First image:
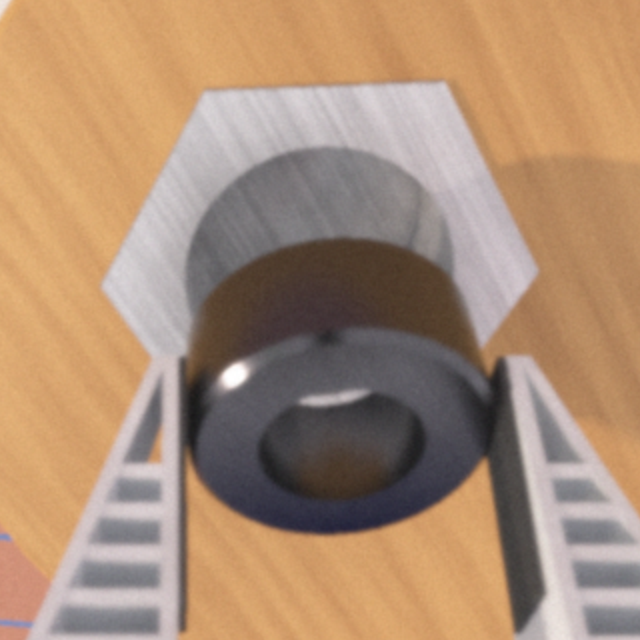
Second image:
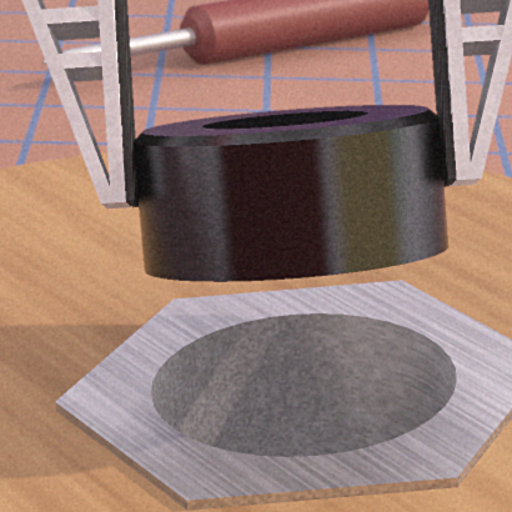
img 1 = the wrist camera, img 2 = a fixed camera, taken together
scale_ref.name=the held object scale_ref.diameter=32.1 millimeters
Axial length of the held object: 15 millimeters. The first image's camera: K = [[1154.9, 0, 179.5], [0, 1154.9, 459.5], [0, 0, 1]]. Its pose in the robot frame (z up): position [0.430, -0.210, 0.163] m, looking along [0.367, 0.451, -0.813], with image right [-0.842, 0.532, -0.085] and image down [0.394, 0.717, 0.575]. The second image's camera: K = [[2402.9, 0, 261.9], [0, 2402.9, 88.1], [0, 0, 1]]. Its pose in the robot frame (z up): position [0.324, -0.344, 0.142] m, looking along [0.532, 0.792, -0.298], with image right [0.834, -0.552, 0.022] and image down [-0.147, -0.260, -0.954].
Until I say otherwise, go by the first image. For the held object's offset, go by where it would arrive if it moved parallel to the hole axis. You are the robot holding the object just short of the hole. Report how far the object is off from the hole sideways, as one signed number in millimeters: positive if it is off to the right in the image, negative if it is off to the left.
-1 mm
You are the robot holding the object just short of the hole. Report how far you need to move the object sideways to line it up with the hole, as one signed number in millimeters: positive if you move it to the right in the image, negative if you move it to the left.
+1 mm
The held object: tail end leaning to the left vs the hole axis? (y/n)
yes
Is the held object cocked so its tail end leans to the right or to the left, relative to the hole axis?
left
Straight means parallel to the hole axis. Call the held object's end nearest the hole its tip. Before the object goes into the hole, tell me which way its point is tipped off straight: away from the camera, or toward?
Toward
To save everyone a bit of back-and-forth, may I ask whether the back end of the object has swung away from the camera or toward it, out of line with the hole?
Away
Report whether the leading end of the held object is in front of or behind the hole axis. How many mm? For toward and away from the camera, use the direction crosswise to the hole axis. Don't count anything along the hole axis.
behind, 3 mm
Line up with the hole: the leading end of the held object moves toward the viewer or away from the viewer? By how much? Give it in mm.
toward, 3 mm
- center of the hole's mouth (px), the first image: (318, 279)
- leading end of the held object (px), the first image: (328, 351)
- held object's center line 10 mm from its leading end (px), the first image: (337, 416)
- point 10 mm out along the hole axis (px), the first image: (327, 314)
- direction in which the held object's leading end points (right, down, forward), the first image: [-0.02, -0.76, 0.65]
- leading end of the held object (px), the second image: (296, 257)
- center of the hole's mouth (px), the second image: (303, 380)
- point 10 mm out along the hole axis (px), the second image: (298, 295)
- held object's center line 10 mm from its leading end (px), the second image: (288, 162)
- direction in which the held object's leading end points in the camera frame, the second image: [0.08, 0.99, 0.06]
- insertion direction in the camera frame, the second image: [0.06, 0.93, 0.35]
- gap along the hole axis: 13 mm
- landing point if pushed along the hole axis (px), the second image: (303, 367)
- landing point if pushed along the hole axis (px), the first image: (316, 302)
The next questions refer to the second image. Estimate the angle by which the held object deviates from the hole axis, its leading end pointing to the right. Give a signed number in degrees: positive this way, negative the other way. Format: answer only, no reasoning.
1
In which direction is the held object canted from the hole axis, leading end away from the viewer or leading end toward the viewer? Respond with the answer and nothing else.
toward
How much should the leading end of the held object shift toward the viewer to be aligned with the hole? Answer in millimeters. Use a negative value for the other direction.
3
